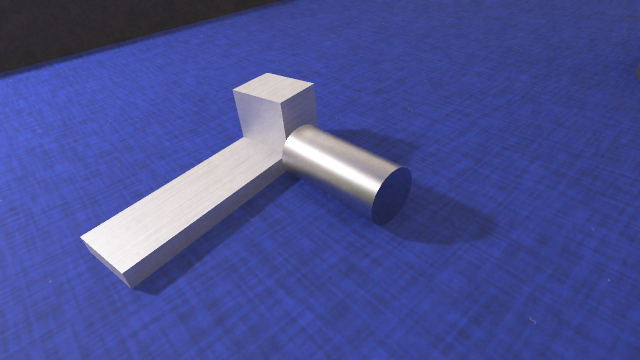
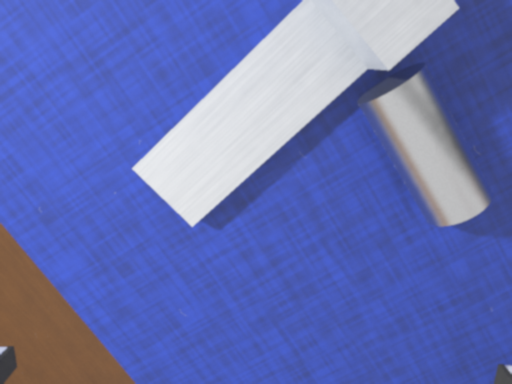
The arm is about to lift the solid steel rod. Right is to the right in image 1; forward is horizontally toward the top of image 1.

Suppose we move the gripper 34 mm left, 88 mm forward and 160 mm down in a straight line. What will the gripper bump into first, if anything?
The stepped solid steel block
